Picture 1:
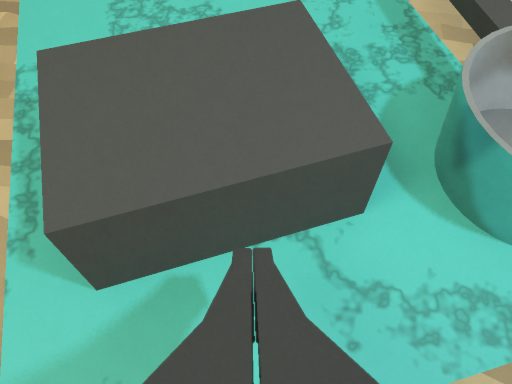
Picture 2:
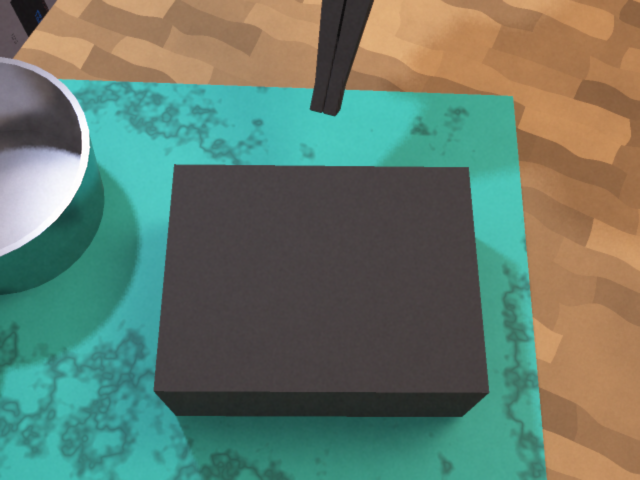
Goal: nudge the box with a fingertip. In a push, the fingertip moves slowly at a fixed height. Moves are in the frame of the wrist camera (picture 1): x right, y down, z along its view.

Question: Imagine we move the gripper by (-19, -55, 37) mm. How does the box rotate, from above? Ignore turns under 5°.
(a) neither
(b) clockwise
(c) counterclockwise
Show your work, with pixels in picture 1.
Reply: The push goes from (252, 268) to (214, 139).
In picture 1, it goes mostly up.
The center of mass is at (205, 134). Projected to the push's height, it's at (199, 99).
The push's line passes through the center of mass.
Pushing up, through the center of mass, slides it with almost no turn.
Answer: a

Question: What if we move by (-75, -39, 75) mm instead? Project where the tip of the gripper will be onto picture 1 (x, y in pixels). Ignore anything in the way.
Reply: (123, 176)

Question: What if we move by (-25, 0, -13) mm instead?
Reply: (183, 274)

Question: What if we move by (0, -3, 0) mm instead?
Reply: (252, 260)

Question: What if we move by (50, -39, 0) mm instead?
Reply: (379, 169)

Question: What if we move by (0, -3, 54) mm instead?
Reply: (253, 242)

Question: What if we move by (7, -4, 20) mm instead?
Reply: (269, 251)

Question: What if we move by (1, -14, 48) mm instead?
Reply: (255, 222)

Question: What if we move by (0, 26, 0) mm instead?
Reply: (252, 334)
